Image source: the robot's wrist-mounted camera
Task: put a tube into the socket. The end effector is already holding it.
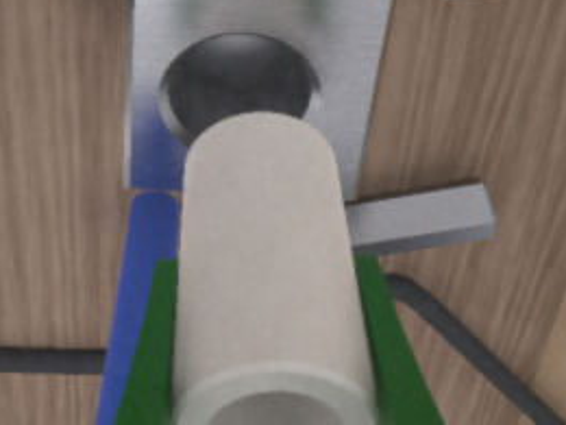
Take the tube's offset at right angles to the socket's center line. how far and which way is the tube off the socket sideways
3.7 mm right
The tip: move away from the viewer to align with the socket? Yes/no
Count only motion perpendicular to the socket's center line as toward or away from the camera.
No
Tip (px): x=260, y=171
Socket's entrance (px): x=239, y=99
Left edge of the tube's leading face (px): x=185, y=174
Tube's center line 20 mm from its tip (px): x=265, y=254
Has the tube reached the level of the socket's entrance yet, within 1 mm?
No
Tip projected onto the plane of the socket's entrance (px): x=257, y=126
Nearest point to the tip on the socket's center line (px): x=240, y=143
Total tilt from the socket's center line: 0 deg
